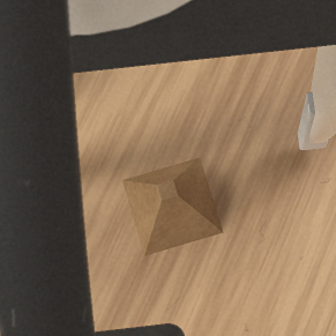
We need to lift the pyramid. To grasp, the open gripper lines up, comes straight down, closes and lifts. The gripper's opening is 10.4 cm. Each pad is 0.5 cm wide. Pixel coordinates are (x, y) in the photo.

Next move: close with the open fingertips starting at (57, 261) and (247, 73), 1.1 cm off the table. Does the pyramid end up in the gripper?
No.
